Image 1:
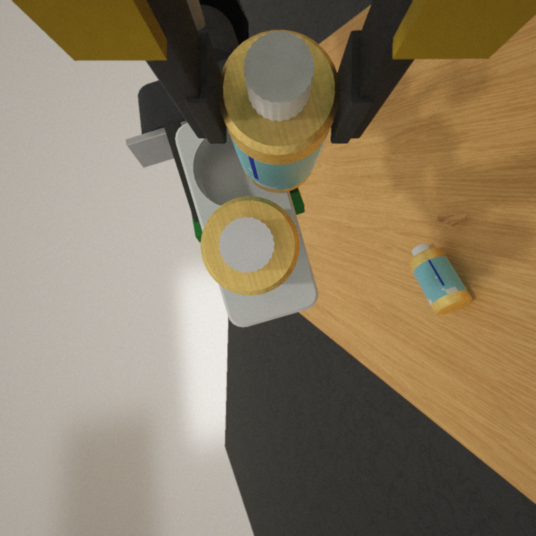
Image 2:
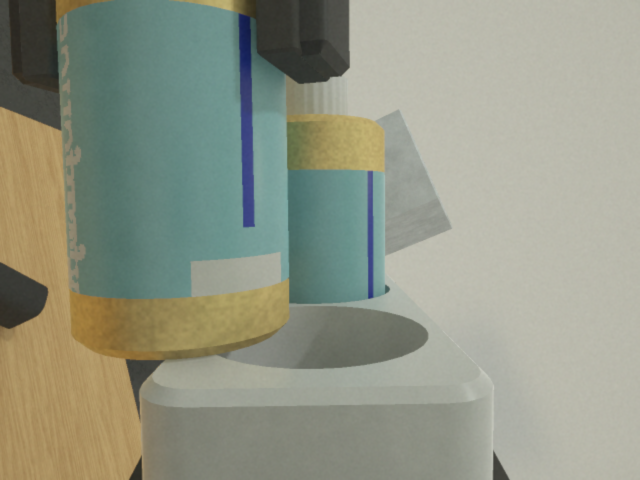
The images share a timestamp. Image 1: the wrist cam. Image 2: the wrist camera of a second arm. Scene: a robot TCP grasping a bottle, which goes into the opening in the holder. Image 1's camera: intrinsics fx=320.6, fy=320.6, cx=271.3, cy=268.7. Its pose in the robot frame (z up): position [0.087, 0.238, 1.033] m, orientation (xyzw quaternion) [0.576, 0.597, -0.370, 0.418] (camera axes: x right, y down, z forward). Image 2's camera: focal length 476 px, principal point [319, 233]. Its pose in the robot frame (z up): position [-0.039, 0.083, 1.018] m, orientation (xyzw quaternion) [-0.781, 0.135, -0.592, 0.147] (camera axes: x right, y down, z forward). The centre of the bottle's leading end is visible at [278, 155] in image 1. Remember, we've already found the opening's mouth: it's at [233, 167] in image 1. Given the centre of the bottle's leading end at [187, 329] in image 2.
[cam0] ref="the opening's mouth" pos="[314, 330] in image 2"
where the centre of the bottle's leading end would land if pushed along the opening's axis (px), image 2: [187, 330]
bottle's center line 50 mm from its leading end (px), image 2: [178, 60]
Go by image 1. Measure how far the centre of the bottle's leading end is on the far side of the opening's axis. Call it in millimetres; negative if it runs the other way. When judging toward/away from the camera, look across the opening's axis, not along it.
+0.3
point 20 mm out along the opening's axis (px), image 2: [313, 223]
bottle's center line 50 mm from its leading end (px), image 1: [278, 112]
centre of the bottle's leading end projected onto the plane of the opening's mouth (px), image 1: [278, 155]
